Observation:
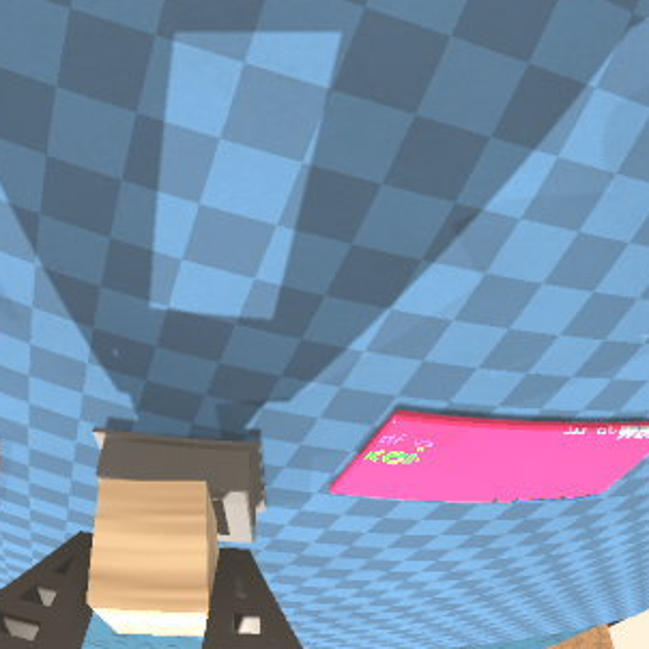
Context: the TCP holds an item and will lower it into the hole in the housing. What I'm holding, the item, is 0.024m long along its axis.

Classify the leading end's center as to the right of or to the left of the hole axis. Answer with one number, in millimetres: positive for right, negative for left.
-4
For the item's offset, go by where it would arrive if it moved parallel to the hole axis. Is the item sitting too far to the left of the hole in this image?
Yes
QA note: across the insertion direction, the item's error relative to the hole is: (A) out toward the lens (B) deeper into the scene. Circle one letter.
A
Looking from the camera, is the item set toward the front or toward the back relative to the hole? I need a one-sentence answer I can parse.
It is set toward the front.
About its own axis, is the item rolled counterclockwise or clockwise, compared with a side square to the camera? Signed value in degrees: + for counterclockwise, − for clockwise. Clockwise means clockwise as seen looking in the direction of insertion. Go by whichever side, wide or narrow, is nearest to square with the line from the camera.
11
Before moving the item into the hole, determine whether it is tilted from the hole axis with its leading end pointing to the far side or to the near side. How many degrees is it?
2 degrees to the far side
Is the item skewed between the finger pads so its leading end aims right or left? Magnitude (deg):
6 degrees left
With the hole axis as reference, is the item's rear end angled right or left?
right
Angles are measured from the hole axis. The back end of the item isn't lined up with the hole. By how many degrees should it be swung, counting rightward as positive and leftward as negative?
-6°
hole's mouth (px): (179, 515)
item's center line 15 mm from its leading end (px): (158, 576)
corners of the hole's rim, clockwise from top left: (124, 491), (222, 500), (230, 535), (141, 526)
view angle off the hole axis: 68 degrees
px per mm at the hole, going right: 5.2
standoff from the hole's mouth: 4 mm
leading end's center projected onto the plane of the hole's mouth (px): (164, 482)
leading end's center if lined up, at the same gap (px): (177, 532)
